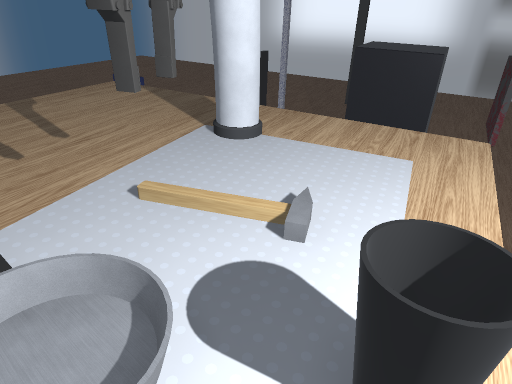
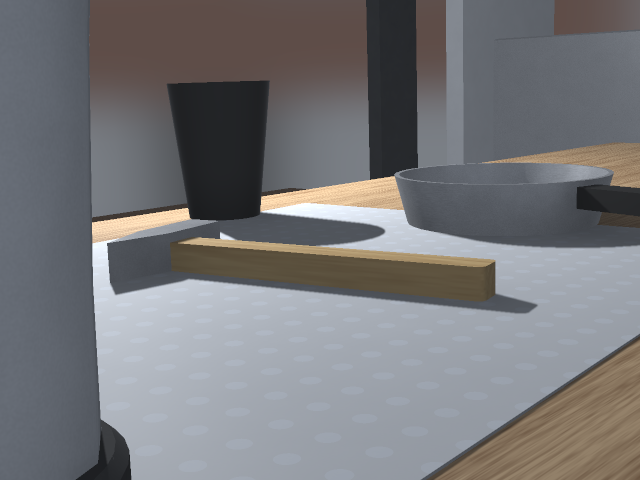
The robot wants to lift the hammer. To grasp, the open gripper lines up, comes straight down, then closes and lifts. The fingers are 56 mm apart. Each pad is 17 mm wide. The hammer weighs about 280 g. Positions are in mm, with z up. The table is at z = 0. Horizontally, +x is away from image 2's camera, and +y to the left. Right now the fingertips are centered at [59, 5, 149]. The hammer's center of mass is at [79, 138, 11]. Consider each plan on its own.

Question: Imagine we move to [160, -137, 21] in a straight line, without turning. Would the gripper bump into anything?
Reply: Yes

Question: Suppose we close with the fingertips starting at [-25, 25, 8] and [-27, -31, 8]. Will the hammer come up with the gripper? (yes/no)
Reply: no

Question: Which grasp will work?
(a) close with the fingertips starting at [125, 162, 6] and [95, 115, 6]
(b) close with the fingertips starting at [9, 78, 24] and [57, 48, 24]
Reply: (a)

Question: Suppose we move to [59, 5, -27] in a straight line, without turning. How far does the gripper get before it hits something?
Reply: About 150 mm
